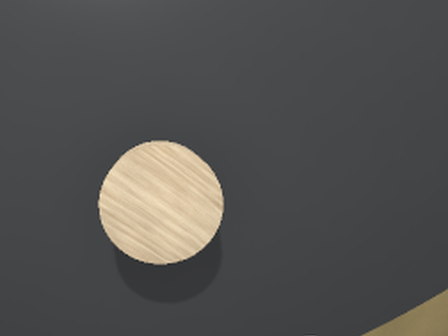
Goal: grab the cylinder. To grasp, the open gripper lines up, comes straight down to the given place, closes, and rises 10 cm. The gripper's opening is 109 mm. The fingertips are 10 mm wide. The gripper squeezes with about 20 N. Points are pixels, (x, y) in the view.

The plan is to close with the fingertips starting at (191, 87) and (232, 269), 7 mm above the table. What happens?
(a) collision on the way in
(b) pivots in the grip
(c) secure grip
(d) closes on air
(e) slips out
e
